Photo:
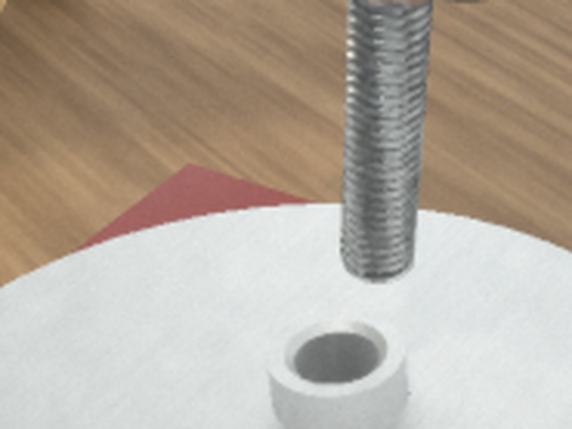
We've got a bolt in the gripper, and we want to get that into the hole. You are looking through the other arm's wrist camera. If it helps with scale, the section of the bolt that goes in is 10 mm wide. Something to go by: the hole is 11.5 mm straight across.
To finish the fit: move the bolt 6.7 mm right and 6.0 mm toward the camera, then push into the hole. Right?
Not yet. That move goes the wrong way. Swing the bolt's top 5.4° left and 10.2° away from the camera, pivoting on its bottom. Shift the bolt 6.7 mm left and 6.0 mm toward the camera. Then guide it straight in.
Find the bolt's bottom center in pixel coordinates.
(377, 259)
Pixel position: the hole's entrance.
(335, 351)
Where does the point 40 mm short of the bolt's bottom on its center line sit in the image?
(389, 16)
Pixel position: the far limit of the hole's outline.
(333, 325)
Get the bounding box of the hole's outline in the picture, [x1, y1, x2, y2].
[292, 325, 378, 378]
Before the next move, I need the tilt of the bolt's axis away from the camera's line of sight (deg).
44.7°
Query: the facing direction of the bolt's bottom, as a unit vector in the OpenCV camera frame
[-0.10, 0.67, 0.73]
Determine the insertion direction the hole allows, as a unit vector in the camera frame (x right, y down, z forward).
[0.01, 0.79, 0.62]
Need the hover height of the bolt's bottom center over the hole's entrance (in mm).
10.2 mm
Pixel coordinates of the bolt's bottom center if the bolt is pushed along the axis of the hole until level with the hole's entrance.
(382, 319)
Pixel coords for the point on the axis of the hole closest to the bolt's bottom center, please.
(329, 290)
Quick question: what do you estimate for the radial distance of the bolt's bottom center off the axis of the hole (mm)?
9.0 mm
